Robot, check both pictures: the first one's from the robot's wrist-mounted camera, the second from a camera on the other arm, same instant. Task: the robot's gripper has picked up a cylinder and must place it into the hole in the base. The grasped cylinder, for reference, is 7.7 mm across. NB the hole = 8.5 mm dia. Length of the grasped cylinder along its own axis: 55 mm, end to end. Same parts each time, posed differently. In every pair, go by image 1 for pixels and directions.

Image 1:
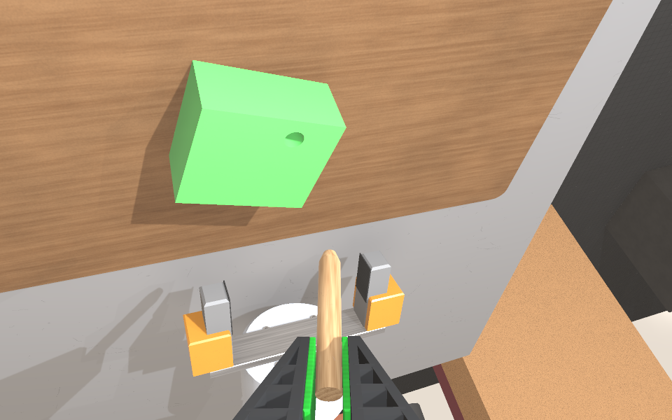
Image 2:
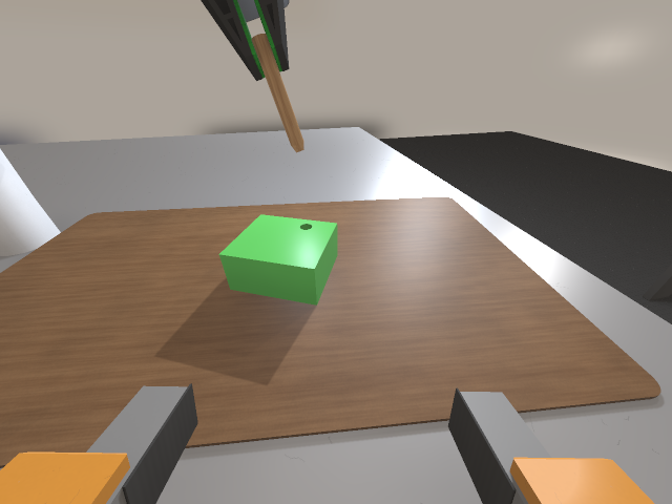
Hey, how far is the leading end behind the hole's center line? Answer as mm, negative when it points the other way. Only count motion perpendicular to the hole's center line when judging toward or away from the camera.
7
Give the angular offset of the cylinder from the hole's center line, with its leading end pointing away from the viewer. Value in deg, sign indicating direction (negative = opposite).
16
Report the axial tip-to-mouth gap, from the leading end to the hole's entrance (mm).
53 mm

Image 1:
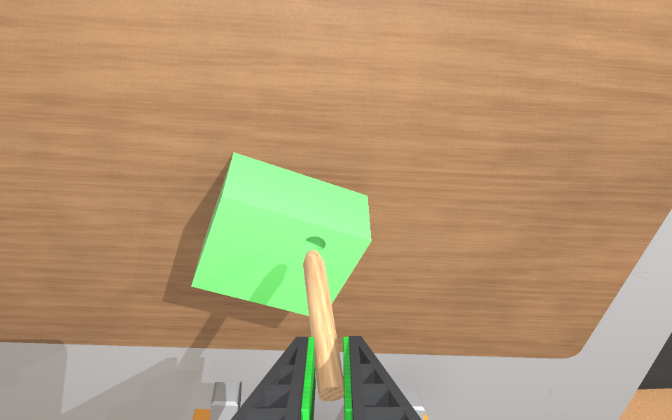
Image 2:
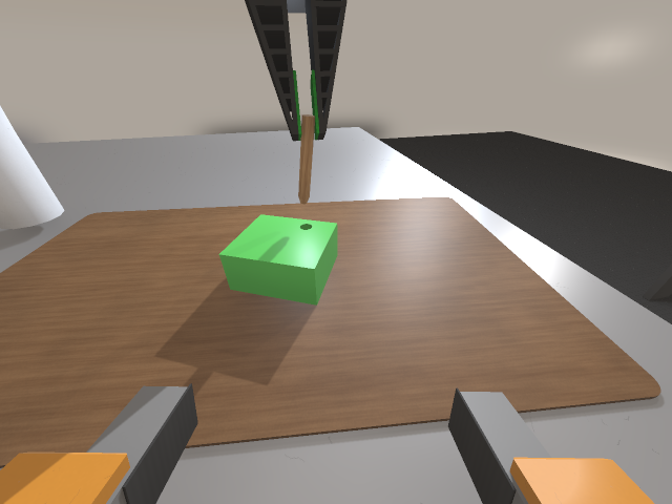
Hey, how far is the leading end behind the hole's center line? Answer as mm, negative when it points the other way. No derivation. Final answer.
-9
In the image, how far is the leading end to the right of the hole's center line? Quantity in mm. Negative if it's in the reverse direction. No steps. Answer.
-1
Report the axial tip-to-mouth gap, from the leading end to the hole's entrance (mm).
14 mm

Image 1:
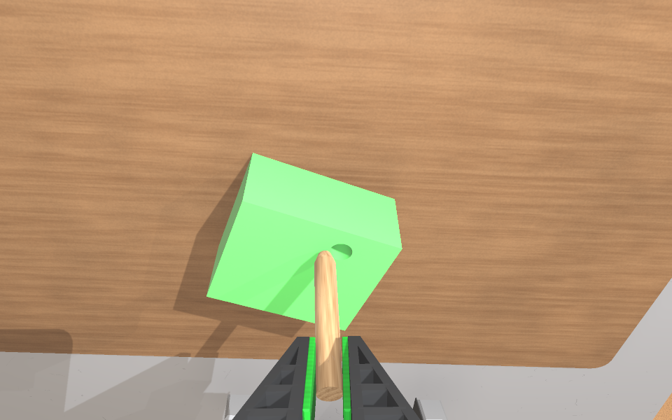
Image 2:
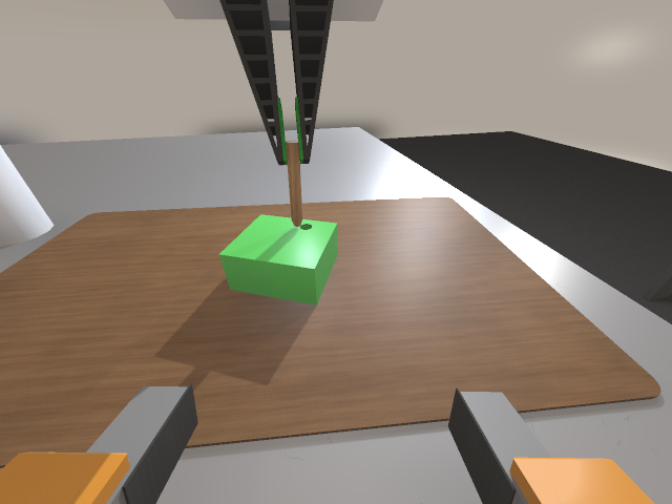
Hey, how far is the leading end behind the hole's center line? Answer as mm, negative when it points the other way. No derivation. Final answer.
0
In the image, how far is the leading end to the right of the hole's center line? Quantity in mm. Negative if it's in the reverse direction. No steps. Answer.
-6
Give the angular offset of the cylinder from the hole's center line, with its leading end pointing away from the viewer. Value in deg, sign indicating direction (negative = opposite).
1
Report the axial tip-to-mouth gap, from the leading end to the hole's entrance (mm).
2 mm
